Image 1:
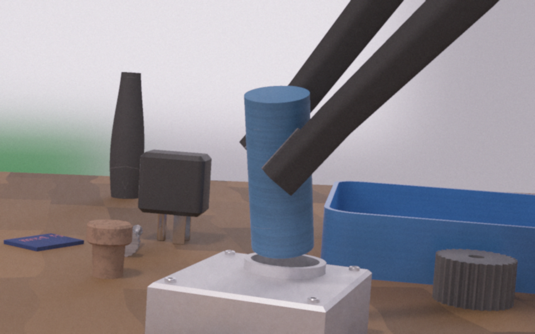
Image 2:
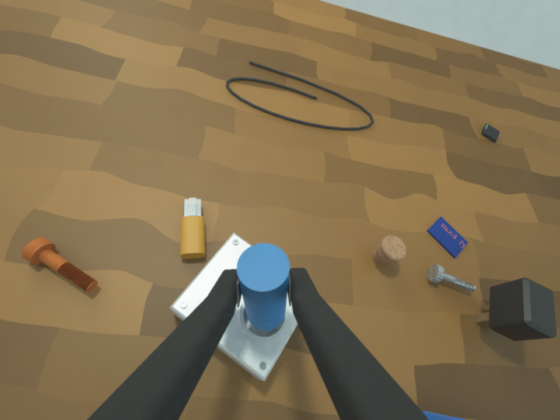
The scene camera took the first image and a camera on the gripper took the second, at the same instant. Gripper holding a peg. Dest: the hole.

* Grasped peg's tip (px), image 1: (282, 245)
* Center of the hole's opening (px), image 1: (285, 259)
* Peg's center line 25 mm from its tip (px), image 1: (280, 179)
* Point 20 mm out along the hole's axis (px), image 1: (289, 204)
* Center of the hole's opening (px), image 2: (264, 314)
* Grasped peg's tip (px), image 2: (266, 310)
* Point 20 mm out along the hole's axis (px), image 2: (271, 308)
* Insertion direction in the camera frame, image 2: [-0.22, 0.46, 0.86]
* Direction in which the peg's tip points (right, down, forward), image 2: [-0.02, 0.61, 0.79]
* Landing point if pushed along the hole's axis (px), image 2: (264, 311)
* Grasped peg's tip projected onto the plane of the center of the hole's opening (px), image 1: (281, 259)
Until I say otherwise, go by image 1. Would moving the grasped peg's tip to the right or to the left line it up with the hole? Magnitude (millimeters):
1.2 mm right
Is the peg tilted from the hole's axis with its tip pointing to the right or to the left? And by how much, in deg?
6° right
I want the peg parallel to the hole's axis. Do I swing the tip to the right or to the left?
Left
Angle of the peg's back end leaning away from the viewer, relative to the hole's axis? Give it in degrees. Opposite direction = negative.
-14
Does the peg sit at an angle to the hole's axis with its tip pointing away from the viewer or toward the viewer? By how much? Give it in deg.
14° away
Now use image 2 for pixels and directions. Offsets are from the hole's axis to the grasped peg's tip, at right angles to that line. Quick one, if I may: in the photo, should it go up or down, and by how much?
Down, 1.3 mm
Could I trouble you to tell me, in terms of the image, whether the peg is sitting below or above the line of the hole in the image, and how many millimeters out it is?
Above, 1.3 mm
